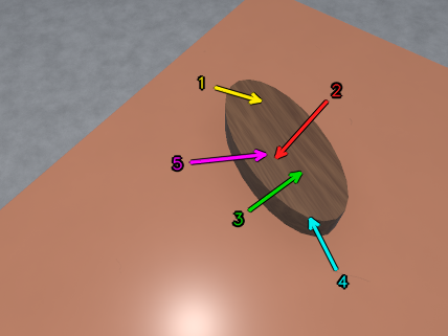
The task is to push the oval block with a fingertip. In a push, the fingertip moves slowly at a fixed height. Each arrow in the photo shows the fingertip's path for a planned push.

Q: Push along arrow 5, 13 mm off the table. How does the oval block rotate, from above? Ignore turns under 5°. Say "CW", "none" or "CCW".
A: none
